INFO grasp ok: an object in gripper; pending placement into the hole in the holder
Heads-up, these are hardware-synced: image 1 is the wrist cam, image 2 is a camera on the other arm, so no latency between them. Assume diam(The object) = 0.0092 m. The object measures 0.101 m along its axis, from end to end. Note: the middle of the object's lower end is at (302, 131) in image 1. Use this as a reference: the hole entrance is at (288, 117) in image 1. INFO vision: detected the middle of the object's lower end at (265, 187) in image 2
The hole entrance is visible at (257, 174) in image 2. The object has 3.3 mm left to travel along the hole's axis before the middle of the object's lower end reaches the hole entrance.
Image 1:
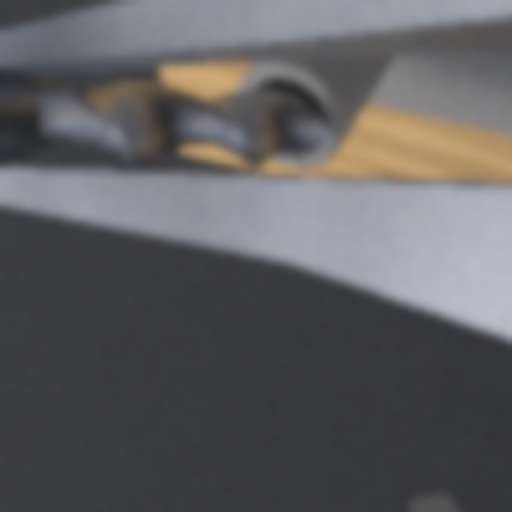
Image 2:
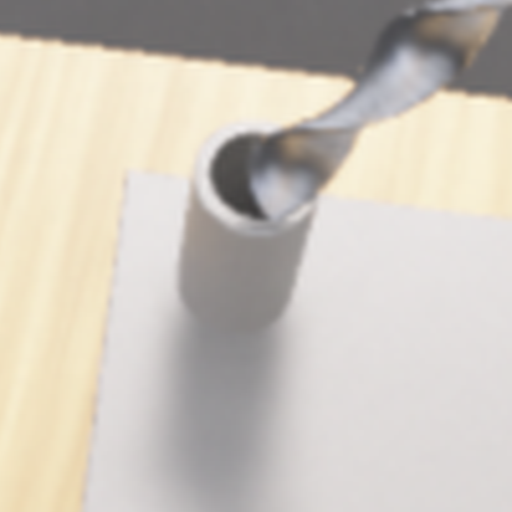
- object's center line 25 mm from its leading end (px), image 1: (188, 126)
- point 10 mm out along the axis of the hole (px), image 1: (258, 161)
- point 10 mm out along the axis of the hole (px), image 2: (266, 134)
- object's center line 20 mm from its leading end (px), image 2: (375, 91)
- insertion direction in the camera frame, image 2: [-0.02, 0.52, 0.85]
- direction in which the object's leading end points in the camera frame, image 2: [-0.54, 0.57, 0.62]
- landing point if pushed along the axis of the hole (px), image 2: (262, 200)
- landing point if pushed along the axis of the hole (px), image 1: (311, 117)
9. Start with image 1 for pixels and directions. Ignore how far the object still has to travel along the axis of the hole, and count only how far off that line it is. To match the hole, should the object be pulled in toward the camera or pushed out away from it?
Pushed out
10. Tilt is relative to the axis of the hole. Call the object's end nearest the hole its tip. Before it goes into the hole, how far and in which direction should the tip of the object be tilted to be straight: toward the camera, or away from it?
21° toward the camera
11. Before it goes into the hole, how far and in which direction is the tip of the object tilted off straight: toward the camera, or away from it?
21° away from the camera
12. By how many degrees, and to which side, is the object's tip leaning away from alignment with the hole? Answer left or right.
26 degrees, right
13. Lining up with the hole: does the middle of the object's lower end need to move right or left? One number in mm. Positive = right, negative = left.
-2.4
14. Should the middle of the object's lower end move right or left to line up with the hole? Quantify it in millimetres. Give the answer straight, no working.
2.4 mm left
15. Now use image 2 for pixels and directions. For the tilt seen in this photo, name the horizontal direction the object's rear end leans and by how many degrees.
Right, 28°
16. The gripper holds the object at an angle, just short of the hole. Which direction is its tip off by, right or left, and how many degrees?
Left, 28 degrees
